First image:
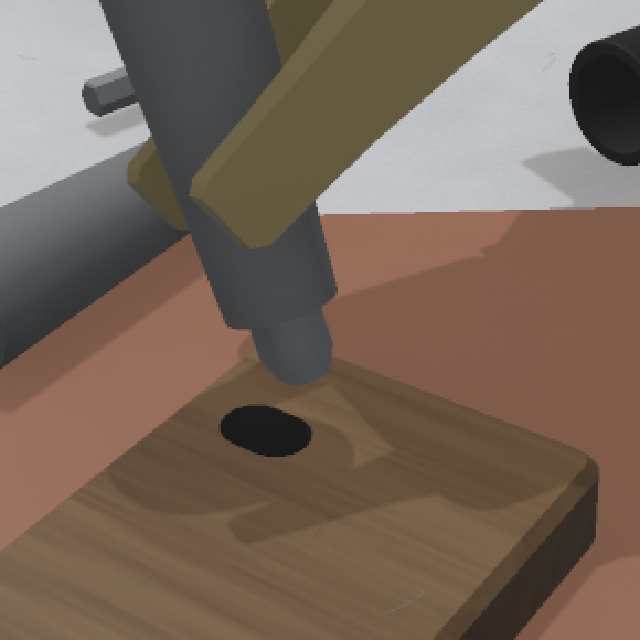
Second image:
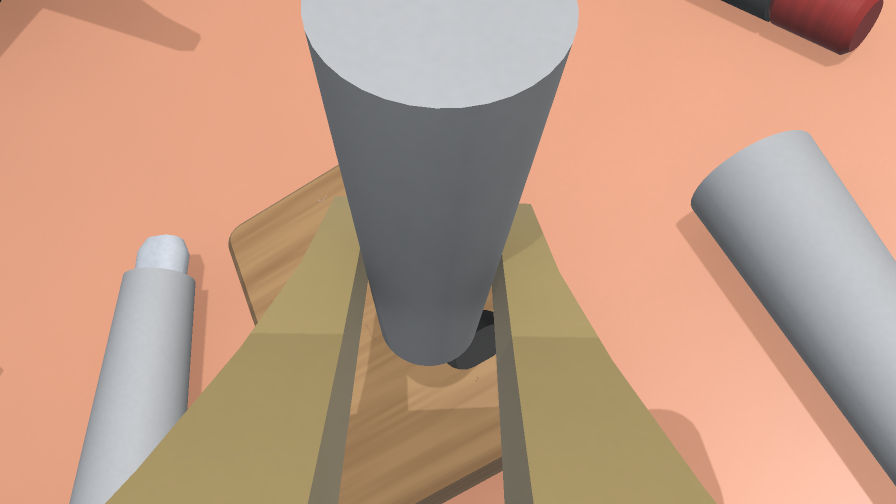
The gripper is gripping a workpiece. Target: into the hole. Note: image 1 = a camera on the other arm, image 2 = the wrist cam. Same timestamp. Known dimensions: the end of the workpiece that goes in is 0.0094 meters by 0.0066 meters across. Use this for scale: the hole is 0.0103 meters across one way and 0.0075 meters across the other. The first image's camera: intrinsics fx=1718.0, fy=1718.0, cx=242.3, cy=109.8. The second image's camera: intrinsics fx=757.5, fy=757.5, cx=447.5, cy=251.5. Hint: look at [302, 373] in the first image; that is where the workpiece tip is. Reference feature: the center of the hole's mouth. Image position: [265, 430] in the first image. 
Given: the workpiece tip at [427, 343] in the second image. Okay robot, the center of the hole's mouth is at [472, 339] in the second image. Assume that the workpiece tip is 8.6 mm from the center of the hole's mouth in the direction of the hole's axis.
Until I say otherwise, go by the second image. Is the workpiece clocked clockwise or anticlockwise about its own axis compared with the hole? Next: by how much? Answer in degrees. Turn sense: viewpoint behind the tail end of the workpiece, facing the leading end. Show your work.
Across its leading end, its midline runs from [402, 342] to [452, 344]
Matched to the hole, that would run from [404, 353] to [450, 334]
So it's rolled about 26° clockwise
Answer: 26° clockwise
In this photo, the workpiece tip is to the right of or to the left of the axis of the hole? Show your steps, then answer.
Leading end at [427, 343], hole at [472, 339]
Gap along the axis ≈ 8.6 mm
Pushed straight in, it lands at [447, 358]
Its miss has a component of 25.2 px to the left
Scale that way ≈ 6.61 px/mm
Offset = 25.2 / 6.61 = 3.8 mm
Answer: left
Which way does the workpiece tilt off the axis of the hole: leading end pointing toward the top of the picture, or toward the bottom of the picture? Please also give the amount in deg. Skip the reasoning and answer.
6° down
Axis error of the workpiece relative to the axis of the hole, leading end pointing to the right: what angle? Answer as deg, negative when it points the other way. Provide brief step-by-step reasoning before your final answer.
Leading end at [427, 343]
50 mm back along its center line: [436, 101]
If it were straight, that would be at [206, 176]
The difference has a component of 208.3 px to the right
At about 11.85 px/mm, that's 208.3 / 11.85 = 17.6 mm
Its tail end leans asin(17.6 / 50) = 21° that way, so its leading end points to the left
Answer: -21
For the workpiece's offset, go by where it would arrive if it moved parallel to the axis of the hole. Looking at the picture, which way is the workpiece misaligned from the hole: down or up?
Down
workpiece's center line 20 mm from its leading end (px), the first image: [244, 189]
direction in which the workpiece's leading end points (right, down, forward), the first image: [0.30, 0.94, 0.17]
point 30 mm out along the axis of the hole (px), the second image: [394, 267]
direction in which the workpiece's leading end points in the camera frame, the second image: [-0.04, 0.48, 0.88]
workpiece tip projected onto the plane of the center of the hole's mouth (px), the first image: [305, 441]
